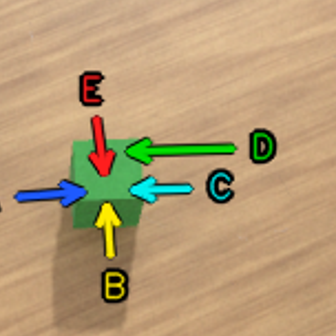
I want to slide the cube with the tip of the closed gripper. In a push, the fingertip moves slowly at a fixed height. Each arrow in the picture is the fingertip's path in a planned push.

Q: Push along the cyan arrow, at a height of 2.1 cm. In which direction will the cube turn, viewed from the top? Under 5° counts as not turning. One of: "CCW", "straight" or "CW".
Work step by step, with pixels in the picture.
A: The push goes from [188, 188] to [134, 190].
In the picture, it goes mostly left.
The center of mass is at [105, 184]. Projected to the push's height, it's at [107, 174].
The push's line passes below the center of mass.
Pushing left, below the center of mass, turns it clockwise.
Answer: CW
